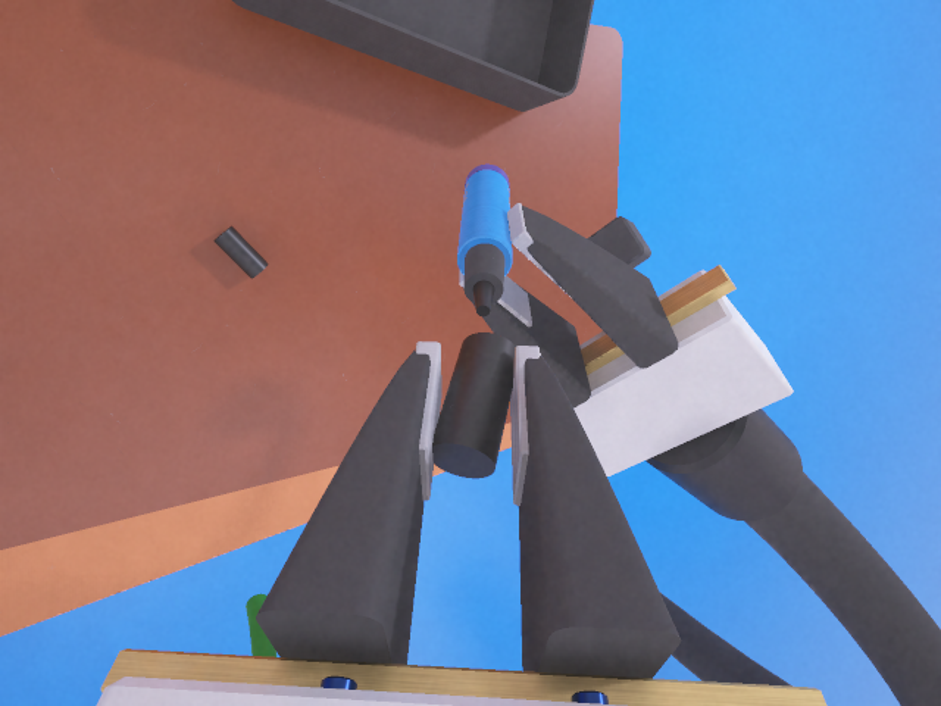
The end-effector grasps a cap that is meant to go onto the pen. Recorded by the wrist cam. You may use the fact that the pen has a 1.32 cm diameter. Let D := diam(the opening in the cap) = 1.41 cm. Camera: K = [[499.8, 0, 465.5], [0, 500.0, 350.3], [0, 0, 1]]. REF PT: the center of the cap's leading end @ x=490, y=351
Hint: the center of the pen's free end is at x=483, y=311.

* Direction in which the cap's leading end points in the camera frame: [0.23, -0.75, 0.62]
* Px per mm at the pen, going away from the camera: 2.8
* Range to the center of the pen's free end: 14.2 cm
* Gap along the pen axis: 12 mm
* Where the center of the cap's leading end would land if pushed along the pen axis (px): x=490, y=324

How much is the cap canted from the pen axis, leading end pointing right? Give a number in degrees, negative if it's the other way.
11

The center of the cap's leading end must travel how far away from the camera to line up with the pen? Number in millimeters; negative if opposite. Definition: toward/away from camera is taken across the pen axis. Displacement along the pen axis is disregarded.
-5

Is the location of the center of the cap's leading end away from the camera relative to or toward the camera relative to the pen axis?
Away

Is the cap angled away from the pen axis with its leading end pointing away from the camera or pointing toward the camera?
Toward
